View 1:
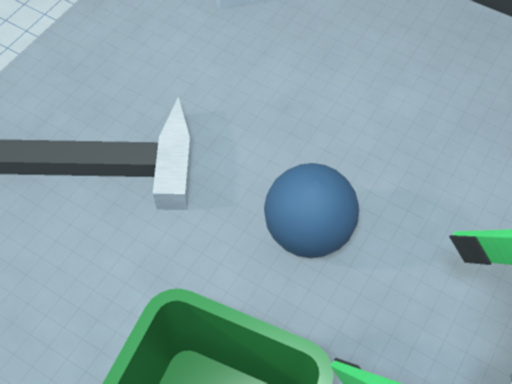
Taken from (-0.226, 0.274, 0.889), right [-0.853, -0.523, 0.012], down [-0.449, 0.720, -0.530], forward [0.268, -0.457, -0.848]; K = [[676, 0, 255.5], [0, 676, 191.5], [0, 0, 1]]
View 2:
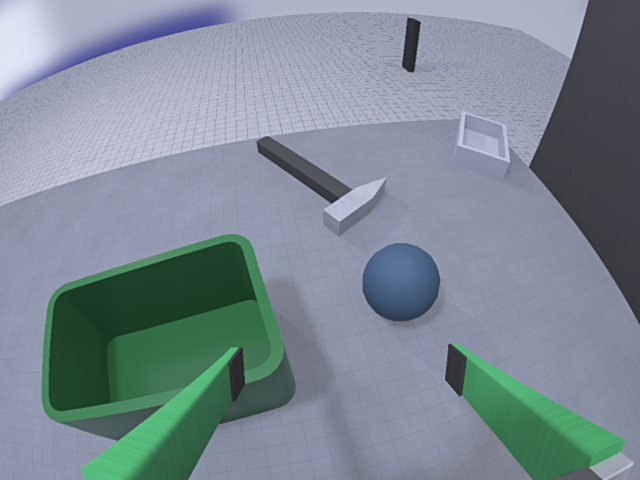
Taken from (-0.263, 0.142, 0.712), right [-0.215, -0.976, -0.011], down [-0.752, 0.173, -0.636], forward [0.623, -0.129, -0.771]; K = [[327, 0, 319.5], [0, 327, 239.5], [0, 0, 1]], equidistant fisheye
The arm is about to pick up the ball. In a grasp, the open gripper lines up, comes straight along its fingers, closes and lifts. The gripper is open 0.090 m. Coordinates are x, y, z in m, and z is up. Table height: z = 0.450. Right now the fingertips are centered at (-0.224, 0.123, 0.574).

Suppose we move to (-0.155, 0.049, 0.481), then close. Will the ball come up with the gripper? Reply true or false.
true

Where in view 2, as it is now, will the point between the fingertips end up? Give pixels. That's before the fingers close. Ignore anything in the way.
(405, 300)

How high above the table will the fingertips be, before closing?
0.031 m
